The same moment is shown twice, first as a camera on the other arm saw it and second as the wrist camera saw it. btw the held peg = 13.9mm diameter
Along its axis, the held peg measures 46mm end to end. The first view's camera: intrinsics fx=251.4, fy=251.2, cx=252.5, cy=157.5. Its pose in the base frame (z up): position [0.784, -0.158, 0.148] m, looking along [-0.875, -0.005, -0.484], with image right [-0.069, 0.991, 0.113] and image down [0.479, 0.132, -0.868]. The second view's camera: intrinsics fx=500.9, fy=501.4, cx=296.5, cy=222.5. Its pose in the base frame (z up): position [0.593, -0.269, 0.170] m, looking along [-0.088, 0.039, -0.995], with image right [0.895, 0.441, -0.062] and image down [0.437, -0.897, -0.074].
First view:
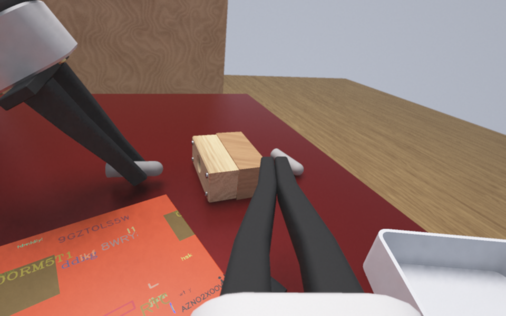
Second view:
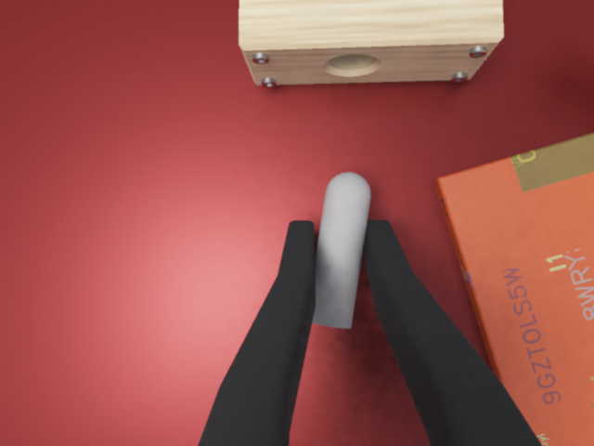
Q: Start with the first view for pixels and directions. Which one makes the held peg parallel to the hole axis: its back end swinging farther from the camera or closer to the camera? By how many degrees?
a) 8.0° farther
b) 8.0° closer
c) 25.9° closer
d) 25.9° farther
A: b

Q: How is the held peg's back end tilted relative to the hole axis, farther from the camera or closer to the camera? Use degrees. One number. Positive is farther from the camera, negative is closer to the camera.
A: 8.0

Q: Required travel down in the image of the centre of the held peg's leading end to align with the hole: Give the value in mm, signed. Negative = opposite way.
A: -0.8

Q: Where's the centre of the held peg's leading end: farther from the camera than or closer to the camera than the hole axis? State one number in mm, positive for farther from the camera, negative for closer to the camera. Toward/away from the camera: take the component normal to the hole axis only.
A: 1.2

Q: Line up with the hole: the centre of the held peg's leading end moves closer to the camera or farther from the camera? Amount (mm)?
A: 1.2 mm closer

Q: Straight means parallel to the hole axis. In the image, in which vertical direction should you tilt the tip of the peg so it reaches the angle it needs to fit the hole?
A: Up

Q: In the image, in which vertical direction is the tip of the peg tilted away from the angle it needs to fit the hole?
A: Down
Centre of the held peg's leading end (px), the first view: [162, 168]
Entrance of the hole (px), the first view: [198, 163]
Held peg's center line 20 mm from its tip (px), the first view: [139, 168]
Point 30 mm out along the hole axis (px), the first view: [166, 167]
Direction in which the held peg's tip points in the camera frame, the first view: [0.97, -0.01, 0.25]
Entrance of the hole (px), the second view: [352, 66]
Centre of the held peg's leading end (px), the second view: [351, 173]
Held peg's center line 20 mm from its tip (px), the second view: [341, 237]
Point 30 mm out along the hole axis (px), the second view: [353, 161]
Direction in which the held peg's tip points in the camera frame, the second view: [0.16, -0.98, 0.07]
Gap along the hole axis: 33.5 mm
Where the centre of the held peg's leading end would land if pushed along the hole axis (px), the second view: [350, 67]
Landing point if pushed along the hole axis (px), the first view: [198, 164]
